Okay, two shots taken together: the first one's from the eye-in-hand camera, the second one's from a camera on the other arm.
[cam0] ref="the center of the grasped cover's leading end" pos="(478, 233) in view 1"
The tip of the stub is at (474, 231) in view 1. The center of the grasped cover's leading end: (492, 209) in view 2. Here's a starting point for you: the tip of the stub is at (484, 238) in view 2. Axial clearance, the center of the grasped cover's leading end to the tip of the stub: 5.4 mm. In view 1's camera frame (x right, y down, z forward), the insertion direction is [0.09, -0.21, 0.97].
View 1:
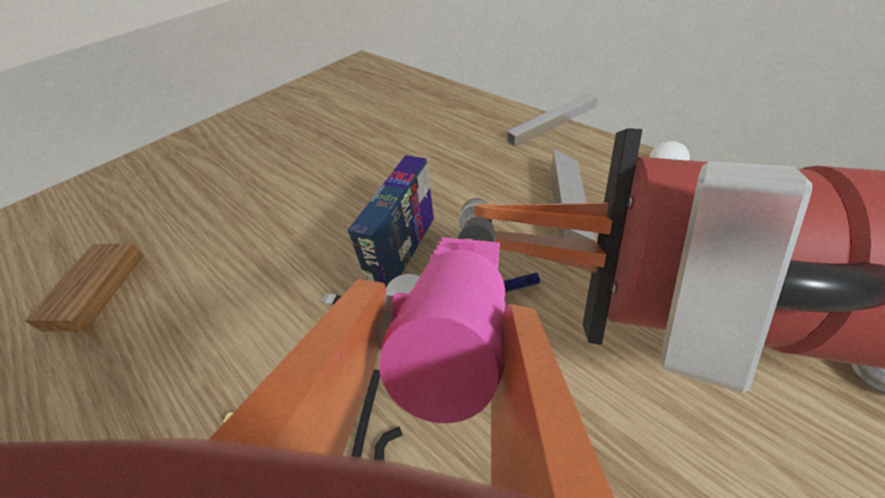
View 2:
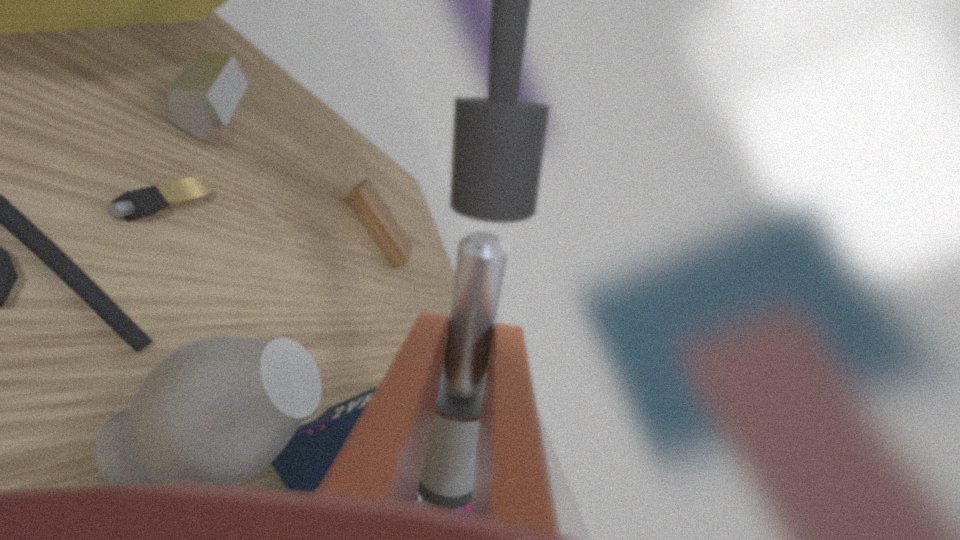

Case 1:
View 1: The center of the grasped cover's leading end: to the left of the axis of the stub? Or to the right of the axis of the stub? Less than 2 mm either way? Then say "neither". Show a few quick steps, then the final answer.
Leading end at (478, 233), stub at (474, 231)
Gap along the axis ≈ 5.4 mm
Pushed straight on, it lands at (478, 230)
Its miss has a component of 3.5 px to the right
Scale that way ≈ 2.53 px/mm
Offset = 3.5 / 2.53 = 1.4 mm
So: neither
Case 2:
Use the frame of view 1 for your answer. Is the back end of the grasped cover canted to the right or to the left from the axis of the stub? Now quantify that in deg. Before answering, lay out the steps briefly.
Leading end at (478, 233)
50 mm back along its center line: (465, 277)
If it were straight, that would be at (477, 267)
The difference has a component of 12.1 px to the left
At about 3.83 px/mm, that's 12.1 / 3.83 = 3.2 mm
Its back end leans asin(3.2 / 50) = 4° that way, so its leading end points to the right
So: left, 4 degrees
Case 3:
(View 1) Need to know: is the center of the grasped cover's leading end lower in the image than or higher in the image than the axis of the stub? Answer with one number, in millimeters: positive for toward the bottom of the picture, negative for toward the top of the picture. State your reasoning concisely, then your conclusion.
Leading end at (478, 233), stub at (474, 231)
Gap along the axis ≈ 5.4 mm
Pushed straight on, it lands at (478, 230)
Its miss has a component of 1.0 px toward the top of the picture
Scale that way ≈ 2.49 px/mm
Offset = 1.0 / 2.49 = 0.4 mm
So: -0.4
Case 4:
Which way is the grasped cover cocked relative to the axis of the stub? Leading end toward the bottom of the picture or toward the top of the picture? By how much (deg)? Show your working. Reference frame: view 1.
Leading end at (478, 233)
50 mm back along its center line: (465, 277)
If it were straight, that would be at (477, 267)
The difference has a component of 10.8 px toward the bottom of the picture
At about 3.68 px/mm, that's 10.8 / 3.68 = 2.9 mm
Its back end leans asin(2.9 / 50) = 3° that way, so its leading end points toward the top of the picture
So: up, 3 degrees
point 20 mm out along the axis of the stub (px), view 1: (474, 241)
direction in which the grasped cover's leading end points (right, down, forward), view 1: [0.15, -0.27, 0.95]
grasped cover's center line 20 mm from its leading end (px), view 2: (505, 60)
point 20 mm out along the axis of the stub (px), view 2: (505, 104)
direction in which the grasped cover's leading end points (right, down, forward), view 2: [-0.07, 0.90, 0.42]
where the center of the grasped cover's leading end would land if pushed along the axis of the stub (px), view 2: (487, 242)
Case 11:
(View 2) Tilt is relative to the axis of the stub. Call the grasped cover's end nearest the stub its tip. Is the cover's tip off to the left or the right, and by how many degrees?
The right, 4°
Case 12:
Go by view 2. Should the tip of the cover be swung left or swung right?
It should be swung left.
